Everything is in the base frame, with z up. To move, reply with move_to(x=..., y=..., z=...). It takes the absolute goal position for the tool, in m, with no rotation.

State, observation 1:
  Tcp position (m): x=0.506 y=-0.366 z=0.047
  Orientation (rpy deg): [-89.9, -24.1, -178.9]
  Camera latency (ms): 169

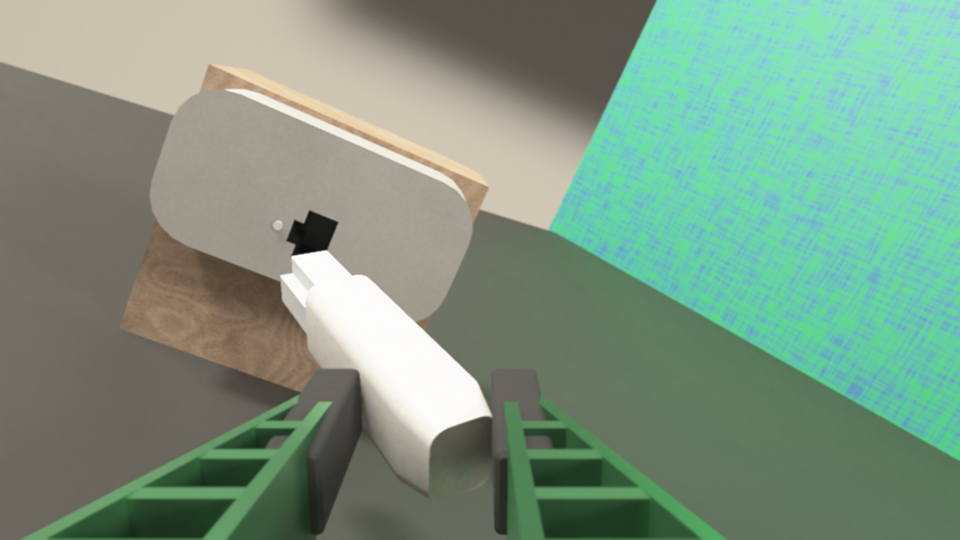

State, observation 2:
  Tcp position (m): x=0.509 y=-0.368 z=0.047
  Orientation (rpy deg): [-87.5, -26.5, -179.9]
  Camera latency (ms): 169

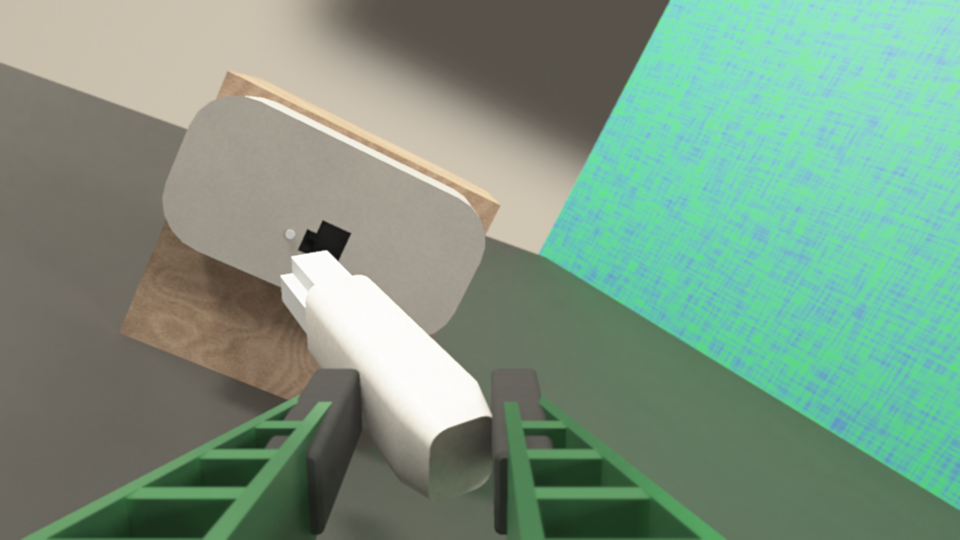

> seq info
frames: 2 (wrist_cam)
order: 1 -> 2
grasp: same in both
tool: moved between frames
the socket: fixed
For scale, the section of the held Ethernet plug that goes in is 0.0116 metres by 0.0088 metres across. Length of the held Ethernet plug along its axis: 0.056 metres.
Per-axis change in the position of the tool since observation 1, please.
x=0.003 y=-0.002 z=0.000
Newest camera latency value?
169 ms
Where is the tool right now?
x=0.509 y=-0.368 z=0.047
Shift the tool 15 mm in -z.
move_to(x=0.509, y=-0.368, z=0.032)
